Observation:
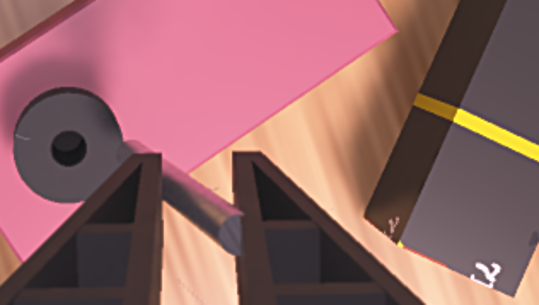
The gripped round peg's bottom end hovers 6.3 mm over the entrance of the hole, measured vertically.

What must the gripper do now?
Swing the gripped round peg's tail end 8° to the left, pivoting on its tip. Move the gripped round peg 0.8 cm to the left. Then guide it straight in.

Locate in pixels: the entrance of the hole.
(68, 148)

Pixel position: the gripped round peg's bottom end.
(131, 154)

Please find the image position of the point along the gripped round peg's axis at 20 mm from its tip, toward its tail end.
(167, 181)

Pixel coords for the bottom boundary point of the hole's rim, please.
(68, 165)

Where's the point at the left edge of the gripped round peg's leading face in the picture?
(116, 155)

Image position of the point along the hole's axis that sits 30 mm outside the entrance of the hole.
(77, 190)

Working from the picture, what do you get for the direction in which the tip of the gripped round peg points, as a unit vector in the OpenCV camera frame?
[-0.26, 0.01, 0.97]

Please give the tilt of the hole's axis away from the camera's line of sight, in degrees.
9

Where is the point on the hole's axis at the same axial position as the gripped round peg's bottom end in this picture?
(70, 156)

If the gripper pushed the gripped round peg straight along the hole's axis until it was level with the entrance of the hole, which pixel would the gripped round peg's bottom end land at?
(127, 147)
